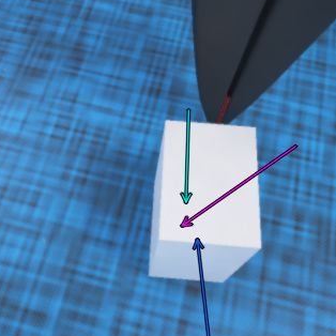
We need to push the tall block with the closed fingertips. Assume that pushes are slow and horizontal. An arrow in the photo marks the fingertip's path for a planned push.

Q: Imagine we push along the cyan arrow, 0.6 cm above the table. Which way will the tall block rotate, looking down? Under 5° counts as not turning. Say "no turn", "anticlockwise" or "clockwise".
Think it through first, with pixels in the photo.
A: The push goes from (188, 109) to (186, 202).
In the photo, it goes mostly down.
The center of mass is at (196, 209). Projected to the push's height, it's at (188, 227).
The push's line passes through the center of mass.
Pushing down, through the center of mass, slides it with almost no turn.
Answer: no turn
